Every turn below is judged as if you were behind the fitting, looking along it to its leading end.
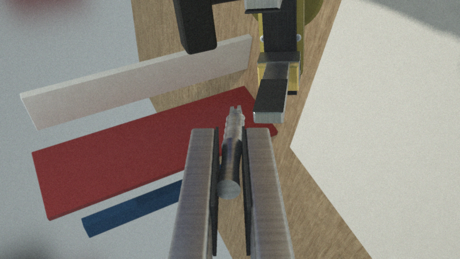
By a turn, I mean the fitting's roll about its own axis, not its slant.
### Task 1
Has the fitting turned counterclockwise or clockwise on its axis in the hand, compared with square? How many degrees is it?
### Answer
Counterclockwise, 11°

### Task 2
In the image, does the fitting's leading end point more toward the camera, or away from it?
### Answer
Away

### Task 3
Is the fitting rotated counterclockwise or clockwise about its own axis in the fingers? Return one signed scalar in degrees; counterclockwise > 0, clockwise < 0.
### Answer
11
